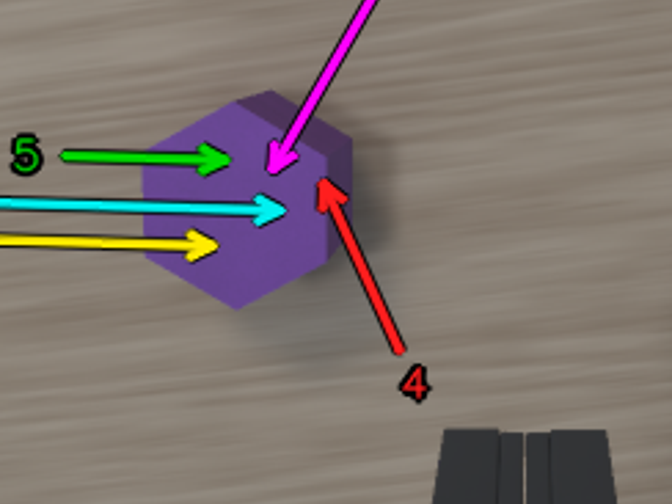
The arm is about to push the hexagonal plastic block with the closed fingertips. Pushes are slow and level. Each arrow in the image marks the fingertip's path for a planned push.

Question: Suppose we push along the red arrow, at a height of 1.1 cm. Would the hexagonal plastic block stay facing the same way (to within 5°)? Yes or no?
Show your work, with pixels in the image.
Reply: The push goes from (399, 350) to (323, 183).
In the image, it goes mostly up.
The center of mass is at (254, 194). Projected to the push's height, it's at (258, 191).
The push's line passes right of the center of mass.
Pushing up, right of the center of mass, turns it counterclockwise.
Answer: No
